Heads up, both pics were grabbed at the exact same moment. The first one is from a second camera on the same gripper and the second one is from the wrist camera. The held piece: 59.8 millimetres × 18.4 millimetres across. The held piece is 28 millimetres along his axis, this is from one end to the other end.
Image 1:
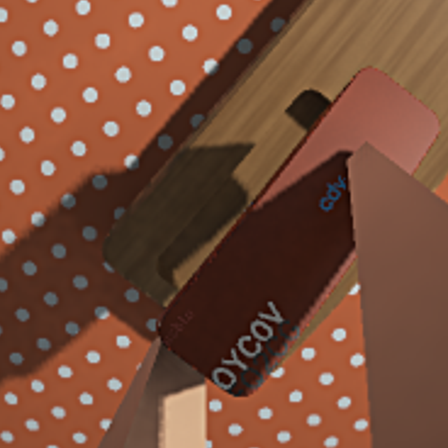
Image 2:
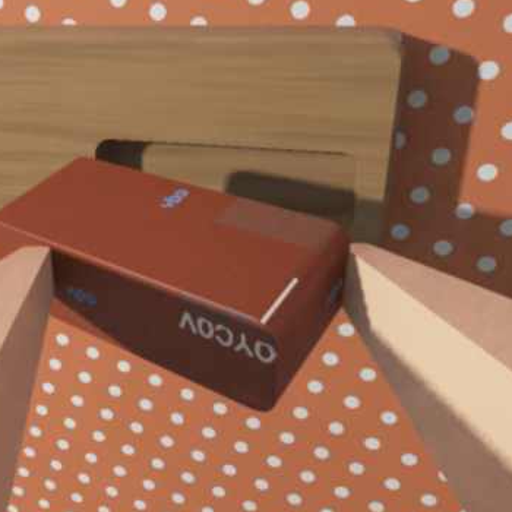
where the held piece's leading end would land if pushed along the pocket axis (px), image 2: x=219, y=174
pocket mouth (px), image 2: x=218, y=184

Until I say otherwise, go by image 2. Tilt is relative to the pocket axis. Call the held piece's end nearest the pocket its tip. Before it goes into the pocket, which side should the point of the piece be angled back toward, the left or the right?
It should be angled back toward the left.

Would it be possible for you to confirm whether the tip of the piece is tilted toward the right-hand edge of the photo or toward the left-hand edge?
It is tilted toward the right-hand edge.
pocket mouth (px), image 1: x=258, y=202

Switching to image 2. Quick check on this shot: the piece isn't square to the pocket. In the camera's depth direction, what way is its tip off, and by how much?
Toward the camera, 17°

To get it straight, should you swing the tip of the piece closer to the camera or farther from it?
farther
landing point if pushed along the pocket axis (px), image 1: x=266, y=209
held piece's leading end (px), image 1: x=278, y=241

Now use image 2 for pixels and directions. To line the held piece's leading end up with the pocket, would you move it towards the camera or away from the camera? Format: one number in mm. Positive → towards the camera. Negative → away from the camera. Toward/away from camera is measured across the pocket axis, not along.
-2.5

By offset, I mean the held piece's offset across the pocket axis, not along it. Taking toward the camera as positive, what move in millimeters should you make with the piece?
-2.5 mm
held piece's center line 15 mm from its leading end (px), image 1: x=295, y=232
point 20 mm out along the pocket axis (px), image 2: x=203, y=219
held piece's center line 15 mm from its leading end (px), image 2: x=151, y=266
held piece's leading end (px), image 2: x=195, y=225
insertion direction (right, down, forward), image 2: [0.31, -0.38, 0.87]
